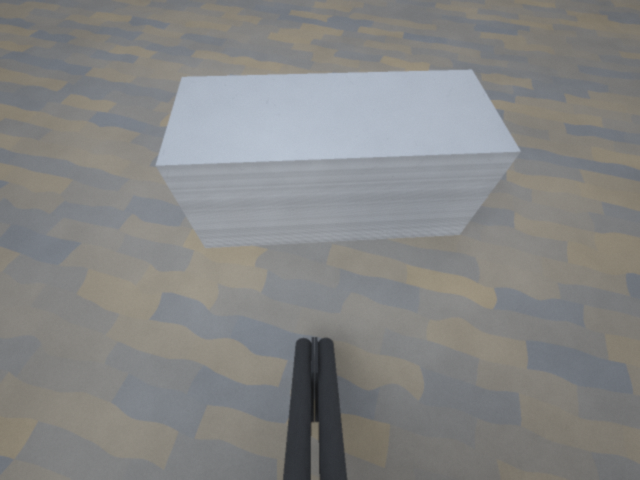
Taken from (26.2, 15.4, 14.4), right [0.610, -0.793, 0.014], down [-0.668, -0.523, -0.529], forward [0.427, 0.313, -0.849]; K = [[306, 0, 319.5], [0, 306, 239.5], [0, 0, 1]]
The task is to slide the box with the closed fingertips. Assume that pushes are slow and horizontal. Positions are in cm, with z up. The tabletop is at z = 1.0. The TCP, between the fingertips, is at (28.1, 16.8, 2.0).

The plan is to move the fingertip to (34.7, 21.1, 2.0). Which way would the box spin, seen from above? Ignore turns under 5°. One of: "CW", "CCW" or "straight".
straight

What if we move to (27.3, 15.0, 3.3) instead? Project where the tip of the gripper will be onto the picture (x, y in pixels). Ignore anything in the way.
(344, 409)

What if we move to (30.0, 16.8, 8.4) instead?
(364, 238)
